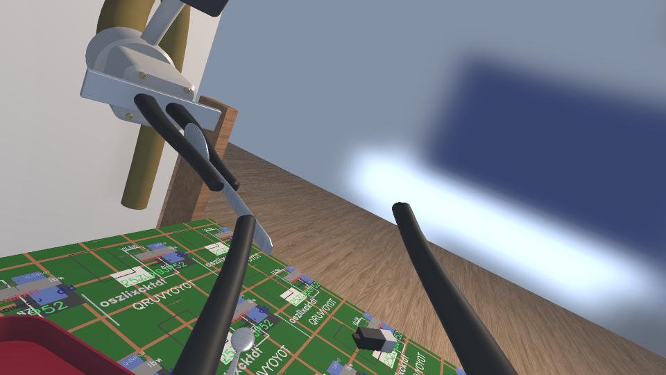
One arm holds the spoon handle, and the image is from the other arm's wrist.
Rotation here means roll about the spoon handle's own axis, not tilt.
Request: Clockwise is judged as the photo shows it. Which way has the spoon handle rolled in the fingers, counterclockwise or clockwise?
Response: counterclockwise
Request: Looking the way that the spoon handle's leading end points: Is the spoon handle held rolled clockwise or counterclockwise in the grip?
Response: clockwise
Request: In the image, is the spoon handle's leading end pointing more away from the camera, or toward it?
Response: toward
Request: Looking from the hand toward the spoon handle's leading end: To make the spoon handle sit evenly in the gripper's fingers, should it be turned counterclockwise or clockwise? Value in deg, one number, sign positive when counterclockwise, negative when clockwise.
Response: 15
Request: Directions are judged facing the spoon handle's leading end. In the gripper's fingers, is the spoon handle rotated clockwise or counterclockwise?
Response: counterclockwise
